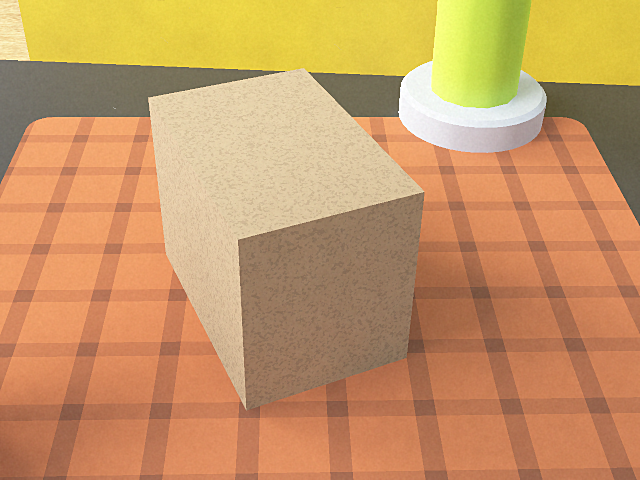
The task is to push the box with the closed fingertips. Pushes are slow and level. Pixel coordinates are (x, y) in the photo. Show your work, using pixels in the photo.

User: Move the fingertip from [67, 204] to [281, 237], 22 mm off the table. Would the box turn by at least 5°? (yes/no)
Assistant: Center of mass: [277, 227]
Looking along the push, its line passes 22 mm left of the center of mass.
Pushing on the left turns it clockwise.
Answer: yes
